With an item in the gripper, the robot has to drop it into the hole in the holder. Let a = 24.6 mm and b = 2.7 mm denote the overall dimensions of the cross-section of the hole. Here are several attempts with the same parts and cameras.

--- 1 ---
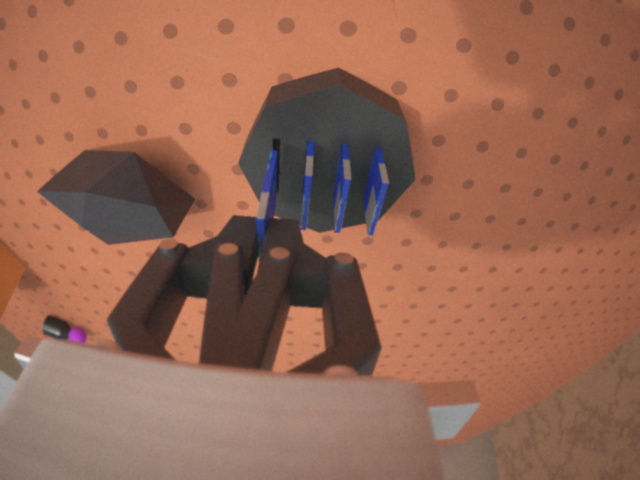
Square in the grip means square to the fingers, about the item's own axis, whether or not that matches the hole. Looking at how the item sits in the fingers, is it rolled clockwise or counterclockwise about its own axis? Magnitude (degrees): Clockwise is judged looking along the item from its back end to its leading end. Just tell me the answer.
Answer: 0°
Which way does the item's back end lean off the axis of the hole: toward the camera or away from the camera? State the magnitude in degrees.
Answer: 0°
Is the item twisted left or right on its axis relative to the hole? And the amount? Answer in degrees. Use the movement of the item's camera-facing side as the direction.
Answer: 0°
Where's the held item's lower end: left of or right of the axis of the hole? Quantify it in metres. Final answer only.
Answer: 0.000 m
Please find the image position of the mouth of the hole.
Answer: [275, 167]
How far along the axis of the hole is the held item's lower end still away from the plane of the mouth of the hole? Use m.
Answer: 0.007 m

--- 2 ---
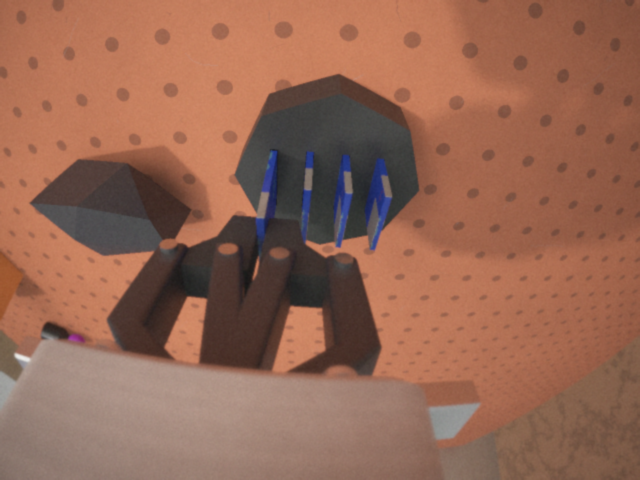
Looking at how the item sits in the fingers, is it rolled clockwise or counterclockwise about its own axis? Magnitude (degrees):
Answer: 0°
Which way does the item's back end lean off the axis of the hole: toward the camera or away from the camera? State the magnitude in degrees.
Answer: 0°
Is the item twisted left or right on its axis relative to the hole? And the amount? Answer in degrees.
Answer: 0°
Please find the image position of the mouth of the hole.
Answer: [273, 178]
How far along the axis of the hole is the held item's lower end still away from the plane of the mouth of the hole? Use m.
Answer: 0.000 m

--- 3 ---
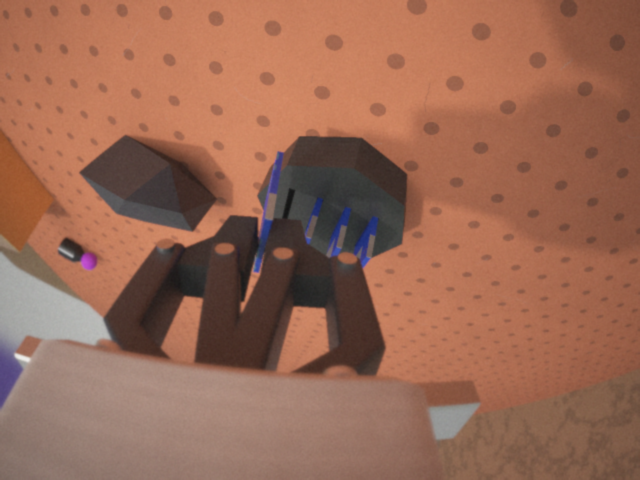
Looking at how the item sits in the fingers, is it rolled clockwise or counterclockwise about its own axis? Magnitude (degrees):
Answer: clockwise, 10°
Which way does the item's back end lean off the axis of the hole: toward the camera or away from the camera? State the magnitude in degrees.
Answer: toward, 12°
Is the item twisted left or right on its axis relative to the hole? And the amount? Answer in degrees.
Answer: right, 2°
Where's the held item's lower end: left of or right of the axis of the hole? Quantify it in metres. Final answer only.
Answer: left, 0.009 m
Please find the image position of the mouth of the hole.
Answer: [287, 206]
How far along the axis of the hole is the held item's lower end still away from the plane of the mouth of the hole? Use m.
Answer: 0.010 m

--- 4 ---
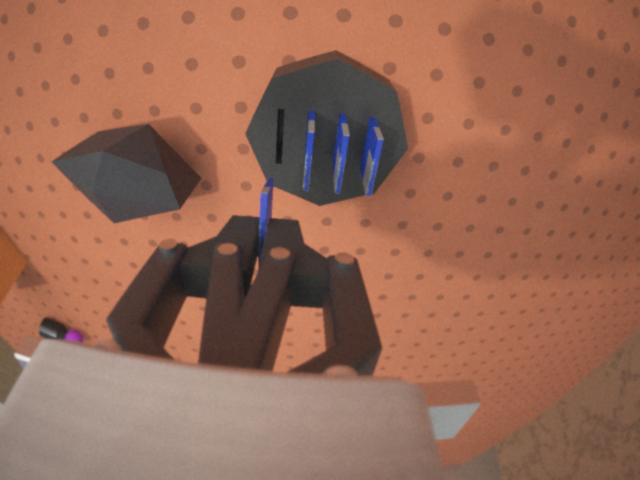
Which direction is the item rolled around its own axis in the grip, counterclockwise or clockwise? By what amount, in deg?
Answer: counterclockwise, 1°
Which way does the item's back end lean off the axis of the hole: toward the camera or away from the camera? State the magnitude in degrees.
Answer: toward, 25°
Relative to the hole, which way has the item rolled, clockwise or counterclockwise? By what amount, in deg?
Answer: 0°
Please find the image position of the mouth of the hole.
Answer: [279, 137]
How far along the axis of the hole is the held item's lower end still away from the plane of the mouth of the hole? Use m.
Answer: 0.025 m
